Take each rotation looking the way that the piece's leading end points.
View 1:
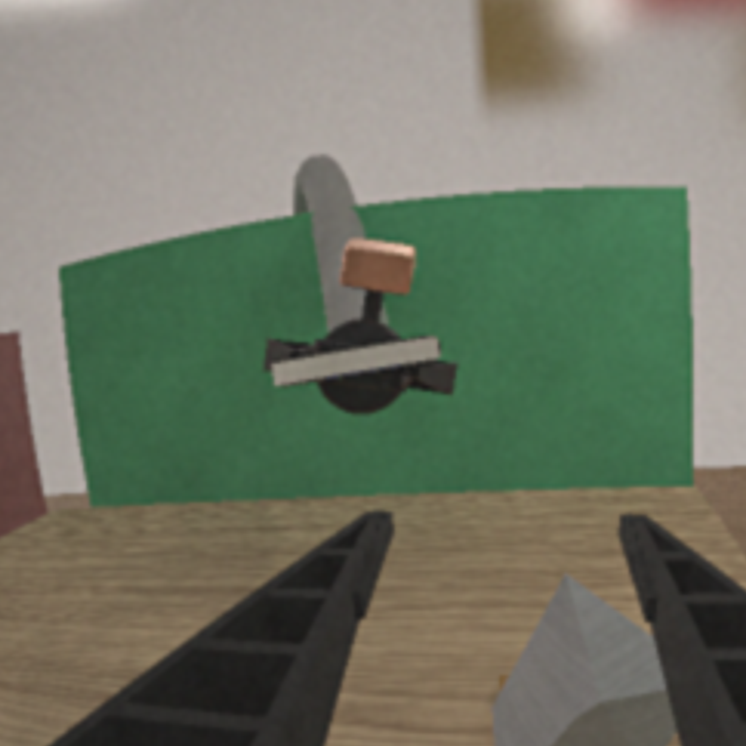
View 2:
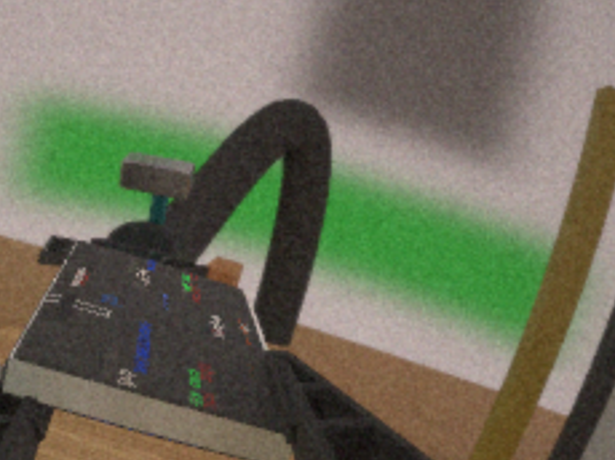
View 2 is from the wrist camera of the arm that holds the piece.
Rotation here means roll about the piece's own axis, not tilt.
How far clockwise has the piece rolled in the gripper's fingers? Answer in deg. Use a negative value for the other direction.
17
